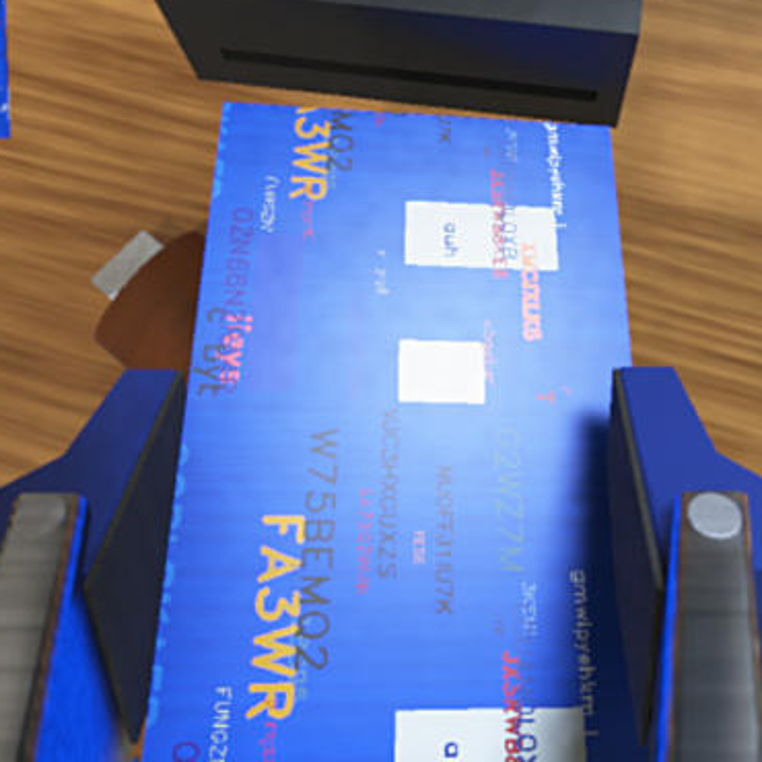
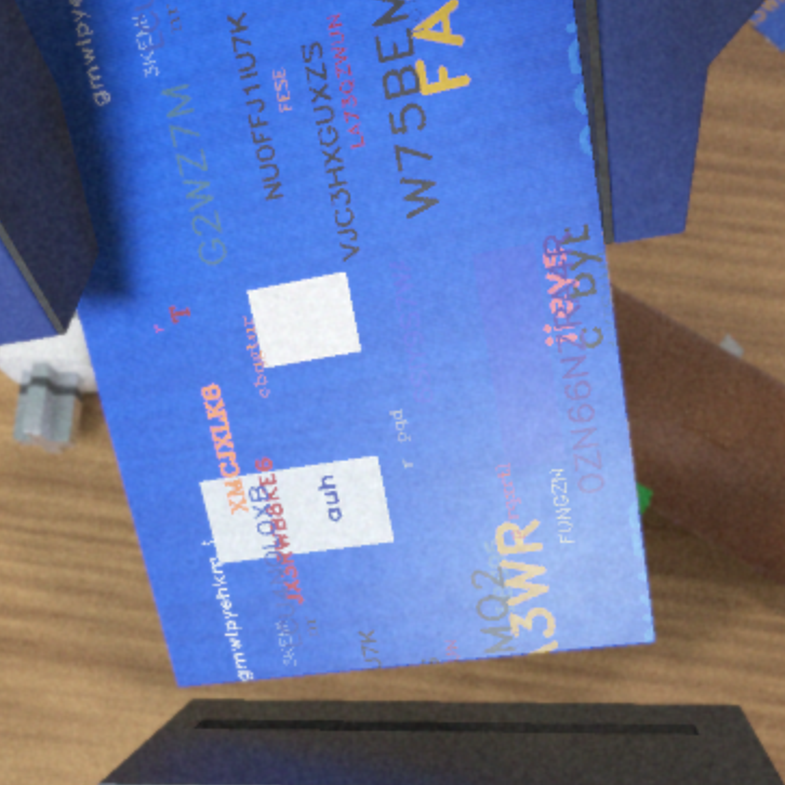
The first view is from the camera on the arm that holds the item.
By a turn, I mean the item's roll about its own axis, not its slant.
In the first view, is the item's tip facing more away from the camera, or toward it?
away
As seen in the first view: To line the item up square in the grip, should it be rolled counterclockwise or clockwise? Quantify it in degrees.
10° counterclockwise
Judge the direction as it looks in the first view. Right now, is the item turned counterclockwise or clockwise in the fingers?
clockwise
